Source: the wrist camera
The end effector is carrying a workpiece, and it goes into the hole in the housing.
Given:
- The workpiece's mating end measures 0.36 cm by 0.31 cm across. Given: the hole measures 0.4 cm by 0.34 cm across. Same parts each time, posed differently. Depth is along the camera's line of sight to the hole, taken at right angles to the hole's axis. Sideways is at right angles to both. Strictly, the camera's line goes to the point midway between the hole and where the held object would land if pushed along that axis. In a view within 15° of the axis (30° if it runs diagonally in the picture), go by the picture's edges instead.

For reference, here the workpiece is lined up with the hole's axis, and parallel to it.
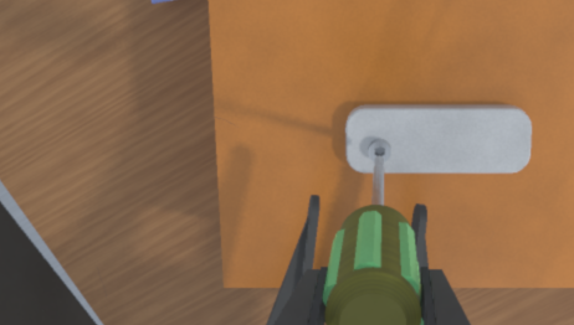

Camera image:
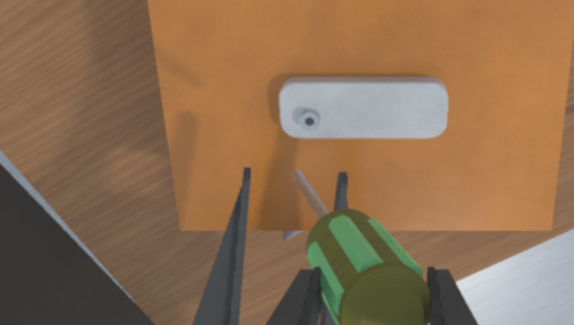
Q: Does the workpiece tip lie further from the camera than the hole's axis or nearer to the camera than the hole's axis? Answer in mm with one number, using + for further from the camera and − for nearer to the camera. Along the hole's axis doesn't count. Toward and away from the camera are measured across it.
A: 0.0
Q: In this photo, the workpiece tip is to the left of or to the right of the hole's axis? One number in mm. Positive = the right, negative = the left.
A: -0.1
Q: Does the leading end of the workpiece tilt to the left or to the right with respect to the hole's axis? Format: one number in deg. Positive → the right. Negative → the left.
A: -13

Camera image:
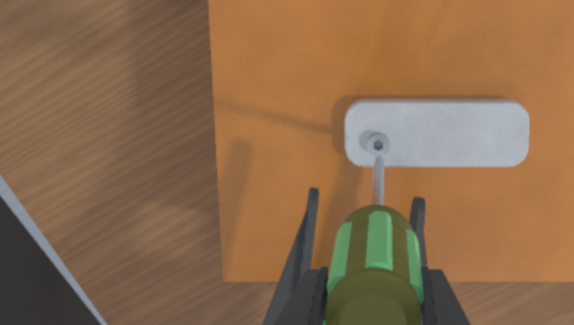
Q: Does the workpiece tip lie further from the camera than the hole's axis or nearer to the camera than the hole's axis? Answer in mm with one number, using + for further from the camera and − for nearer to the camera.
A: +1.9
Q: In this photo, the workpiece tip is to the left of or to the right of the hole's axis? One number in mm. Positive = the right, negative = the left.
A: +0.6
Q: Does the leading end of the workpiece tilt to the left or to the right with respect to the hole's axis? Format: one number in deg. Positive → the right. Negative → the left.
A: 0

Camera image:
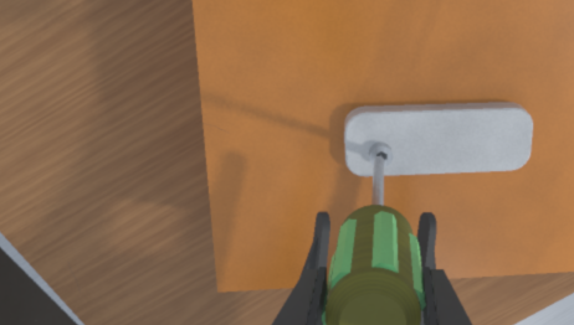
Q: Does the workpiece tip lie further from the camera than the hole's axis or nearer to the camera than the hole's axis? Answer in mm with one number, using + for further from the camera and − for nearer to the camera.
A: -0.3
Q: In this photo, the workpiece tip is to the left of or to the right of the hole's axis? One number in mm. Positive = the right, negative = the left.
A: -1.0
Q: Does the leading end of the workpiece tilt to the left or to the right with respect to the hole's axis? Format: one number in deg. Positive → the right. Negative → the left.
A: +5

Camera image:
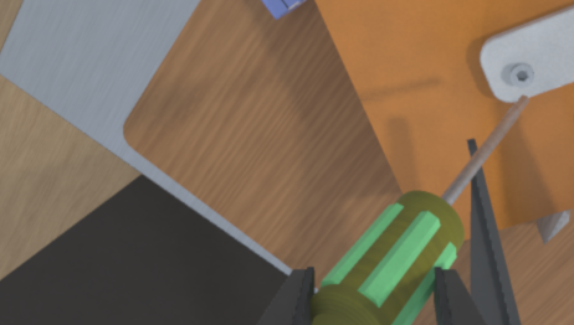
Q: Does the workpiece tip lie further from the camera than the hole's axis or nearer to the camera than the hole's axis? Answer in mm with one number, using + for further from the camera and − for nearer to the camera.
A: +0.9
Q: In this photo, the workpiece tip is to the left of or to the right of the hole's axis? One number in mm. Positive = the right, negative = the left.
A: +0.5
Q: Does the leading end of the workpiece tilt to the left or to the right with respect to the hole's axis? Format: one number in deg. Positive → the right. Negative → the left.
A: +20

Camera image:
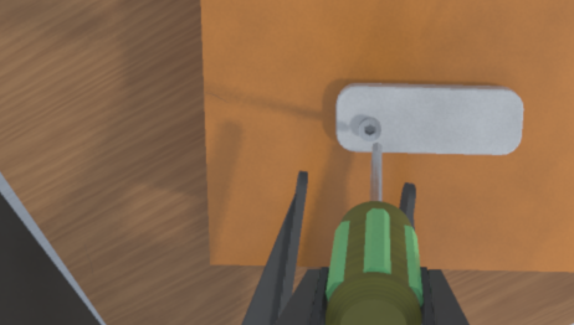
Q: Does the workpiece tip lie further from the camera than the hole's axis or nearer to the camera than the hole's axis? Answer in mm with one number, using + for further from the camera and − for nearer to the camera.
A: +2.9
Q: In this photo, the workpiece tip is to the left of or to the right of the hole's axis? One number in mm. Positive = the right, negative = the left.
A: +2.9
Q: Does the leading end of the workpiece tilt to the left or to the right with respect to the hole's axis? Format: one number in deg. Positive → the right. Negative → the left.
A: -1

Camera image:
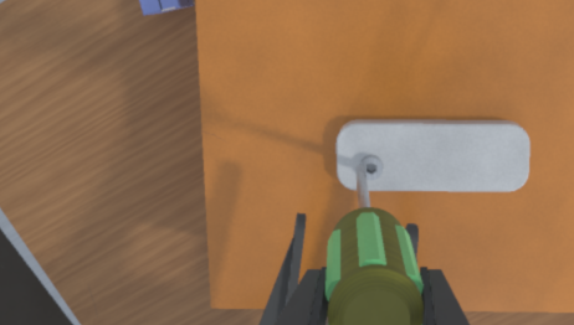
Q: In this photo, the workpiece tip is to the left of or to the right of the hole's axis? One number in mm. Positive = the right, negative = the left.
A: -3.7
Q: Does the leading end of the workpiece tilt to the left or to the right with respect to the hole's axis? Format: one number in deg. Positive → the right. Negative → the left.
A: -5

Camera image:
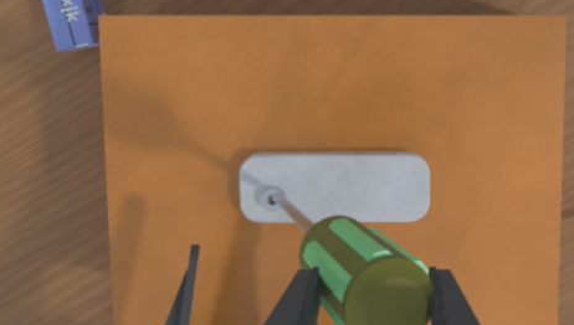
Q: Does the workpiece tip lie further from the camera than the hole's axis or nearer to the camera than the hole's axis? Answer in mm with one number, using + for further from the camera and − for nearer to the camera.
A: -4.2
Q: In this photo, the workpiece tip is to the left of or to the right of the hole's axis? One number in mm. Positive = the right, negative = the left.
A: +0.6
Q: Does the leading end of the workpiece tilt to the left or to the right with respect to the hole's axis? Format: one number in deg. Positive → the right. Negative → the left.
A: -16
